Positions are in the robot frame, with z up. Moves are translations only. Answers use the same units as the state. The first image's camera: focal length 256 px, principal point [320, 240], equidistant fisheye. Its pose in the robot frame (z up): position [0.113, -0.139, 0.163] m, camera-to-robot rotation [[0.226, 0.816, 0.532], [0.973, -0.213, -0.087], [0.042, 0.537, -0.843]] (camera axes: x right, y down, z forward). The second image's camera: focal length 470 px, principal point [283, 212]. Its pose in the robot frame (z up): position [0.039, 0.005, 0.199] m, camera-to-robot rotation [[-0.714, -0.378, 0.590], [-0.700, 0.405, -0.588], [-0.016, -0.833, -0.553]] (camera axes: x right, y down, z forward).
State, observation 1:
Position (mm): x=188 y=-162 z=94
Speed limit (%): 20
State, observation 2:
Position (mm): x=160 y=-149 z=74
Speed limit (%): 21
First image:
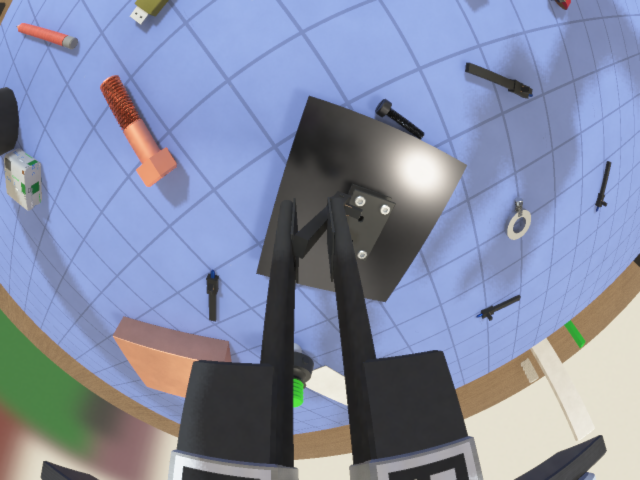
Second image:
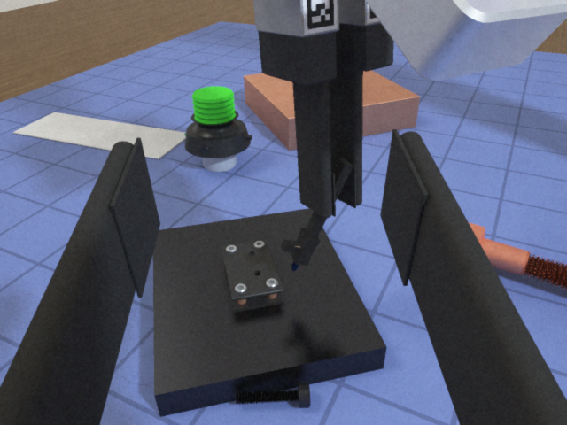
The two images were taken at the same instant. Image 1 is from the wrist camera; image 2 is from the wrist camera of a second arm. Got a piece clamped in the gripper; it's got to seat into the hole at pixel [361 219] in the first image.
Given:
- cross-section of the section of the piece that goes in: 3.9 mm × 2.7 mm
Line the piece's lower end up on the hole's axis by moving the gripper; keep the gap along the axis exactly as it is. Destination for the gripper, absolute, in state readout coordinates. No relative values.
x=180 y=-141 z=74

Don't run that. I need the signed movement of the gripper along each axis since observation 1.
x=-28 y=13 z=-20
